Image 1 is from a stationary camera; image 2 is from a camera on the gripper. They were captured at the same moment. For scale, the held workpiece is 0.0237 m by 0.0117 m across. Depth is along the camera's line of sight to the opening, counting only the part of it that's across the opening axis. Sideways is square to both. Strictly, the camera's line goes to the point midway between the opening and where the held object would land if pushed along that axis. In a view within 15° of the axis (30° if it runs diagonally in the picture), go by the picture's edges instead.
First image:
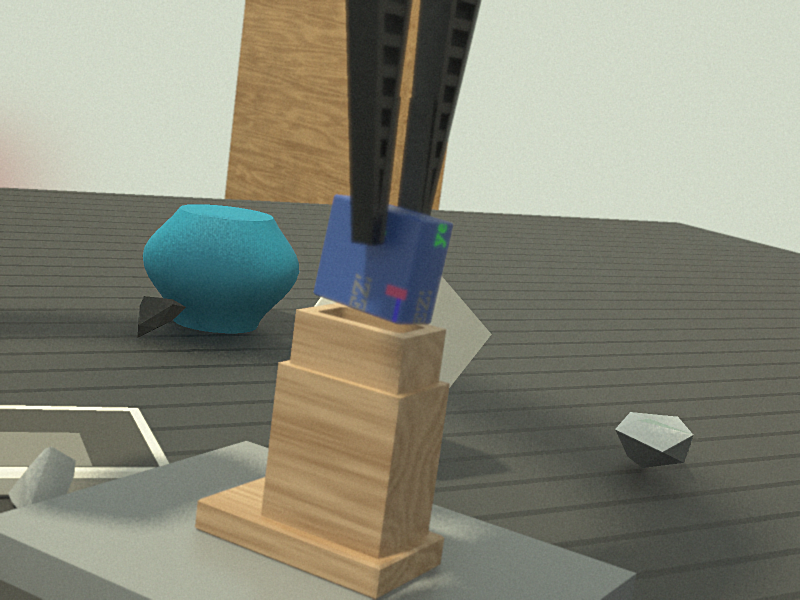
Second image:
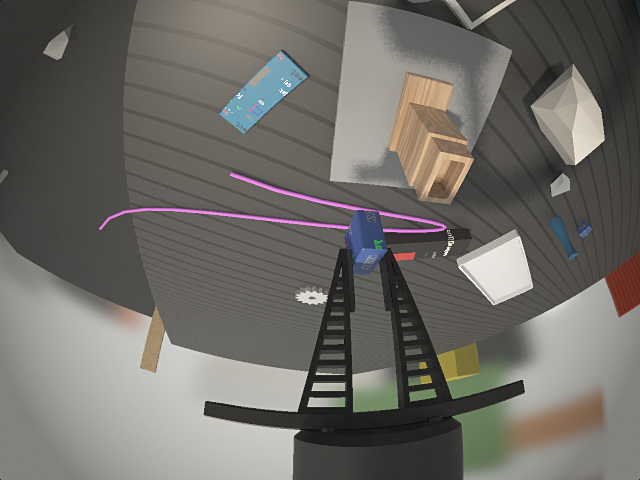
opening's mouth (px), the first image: [371, 319]
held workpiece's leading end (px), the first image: [371, 309]
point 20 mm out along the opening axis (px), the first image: [381, 239]
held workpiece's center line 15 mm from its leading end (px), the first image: [386, 238]
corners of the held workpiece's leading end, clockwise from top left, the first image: [310, 293], [346, 294], [432, 324], [398, 325]
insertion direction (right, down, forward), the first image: [-0.13, 0.97, 0.19]
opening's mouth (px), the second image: [446, 180]
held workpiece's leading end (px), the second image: [360, 225]
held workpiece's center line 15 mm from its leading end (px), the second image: [364, 251]
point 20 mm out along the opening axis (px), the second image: [459, 209]
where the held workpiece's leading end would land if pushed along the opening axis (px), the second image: [359, 207]
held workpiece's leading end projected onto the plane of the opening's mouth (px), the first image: [363, 366]

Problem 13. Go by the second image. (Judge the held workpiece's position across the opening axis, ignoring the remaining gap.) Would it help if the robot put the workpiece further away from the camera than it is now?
No

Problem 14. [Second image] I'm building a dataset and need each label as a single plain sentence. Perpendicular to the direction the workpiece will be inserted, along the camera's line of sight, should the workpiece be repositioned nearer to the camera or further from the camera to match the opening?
It should be repositioned nearer to the camera.

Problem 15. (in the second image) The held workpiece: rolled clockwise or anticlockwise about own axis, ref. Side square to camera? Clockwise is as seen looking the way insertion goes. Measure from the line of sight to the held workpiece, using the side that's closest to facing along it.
clockwise

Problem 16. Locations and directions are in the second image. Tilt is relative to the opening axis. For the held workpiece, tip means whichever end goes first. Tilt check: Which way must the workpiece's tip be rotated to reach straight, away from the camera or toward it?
The tip must be rotated 5° away from the camera.

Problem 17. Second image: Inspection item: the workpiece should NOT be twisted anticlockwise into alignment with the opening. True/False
False

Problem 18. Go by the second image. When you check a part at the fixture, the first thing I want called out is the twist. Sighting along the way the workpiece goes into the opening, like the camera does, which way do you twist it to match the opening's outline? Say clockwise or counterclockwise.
counterclockwise

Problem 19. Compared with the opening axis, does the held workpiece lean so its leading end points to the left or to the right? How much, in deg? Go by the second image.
left, 2°

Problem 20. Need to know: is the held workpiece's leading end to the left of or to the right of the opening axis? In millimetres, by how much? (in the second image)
left, 48 mm

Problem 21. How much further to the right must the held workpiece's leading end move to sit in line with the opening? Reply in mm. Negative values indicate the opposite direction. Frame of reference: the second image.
+48

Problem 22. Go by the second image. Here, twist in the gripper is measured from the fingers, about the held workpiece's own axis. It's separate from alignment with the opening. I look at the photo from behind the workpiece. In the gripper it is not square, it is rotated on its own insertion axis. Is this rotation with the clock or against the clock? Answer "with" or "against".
with

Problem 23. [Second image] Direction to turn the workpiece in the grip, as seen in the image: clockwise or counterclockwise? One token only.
counterclockwise

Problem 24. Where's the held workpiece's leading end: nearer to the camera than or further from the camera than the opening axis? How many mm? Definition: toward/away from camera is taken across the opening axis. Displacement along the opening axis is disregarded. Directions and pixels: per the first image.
nearer, 48 mm

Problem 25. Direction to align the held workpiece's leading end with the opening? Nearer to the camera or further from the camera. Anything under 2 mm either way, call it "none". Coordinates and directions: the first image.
further

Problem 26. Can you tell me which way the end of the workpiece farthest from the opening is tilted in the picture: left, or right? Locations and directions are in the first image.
Right

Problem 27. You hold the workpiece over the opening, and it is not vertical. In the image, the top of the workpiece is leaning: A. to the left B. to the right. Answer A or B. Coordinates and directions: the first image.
B
